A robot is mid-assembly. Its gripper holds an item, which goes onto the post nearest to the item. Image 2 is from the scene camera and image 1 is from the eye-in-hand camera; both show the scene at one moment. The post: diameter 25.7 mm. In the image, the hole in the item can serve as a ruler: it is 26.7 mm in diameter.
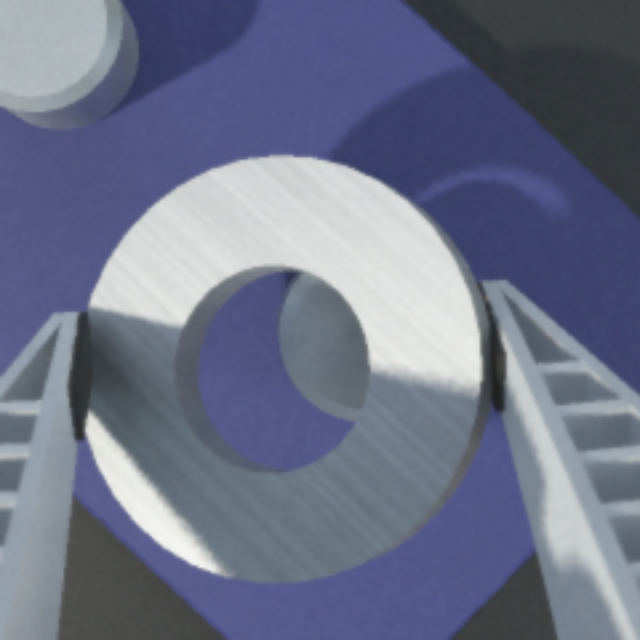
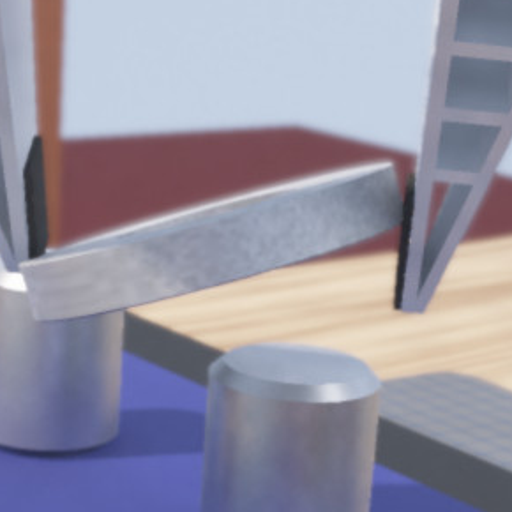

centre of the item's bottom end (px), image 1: [290, 370]
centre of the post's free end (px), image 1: [368, 334]
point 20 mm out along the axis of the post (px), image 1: [380, 341]
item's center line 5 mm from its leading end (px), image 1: [278, 369]
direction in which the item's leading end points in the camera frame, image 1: [0.48, 0.19, 0.86]
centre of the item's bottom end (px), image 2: [222, 268]
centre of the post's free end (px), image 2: [296, 362]
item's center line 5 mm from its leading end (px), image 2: [212, 234]
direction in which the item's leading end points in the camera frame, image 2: [0.25, 0.94, 0.21]
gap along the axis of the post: 14.0 mm
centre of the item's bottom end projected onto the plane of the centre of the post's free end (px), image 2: [216, 361]
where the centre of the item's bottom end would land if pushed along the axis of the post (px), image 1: [288, 363]
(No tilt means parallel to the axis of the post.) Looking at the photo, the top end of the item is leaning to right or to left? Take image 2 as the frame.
left
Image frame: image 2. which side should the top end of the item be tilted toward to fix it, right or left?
right
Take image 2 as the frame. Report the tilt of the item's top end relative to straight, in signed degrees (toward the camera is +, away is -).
-8°
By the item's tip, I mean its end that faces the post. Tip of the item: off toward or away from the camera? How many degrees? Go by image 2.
Toward, 8°
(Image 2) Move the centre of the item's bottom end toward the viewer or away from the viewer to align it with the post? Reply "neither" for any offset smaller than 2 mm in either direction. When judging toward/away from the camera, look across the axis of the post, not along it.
away
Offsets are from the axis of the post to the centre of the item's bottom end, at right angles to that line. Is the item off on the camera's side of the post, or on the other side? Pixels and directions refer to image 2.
the camera's side
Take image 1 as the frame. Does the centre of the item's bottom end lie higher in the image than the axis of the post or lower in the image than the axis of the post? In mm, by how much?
lower, 4.0 mm
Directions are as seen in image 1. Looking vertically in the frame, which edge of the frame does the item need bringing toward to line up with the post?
The top edge
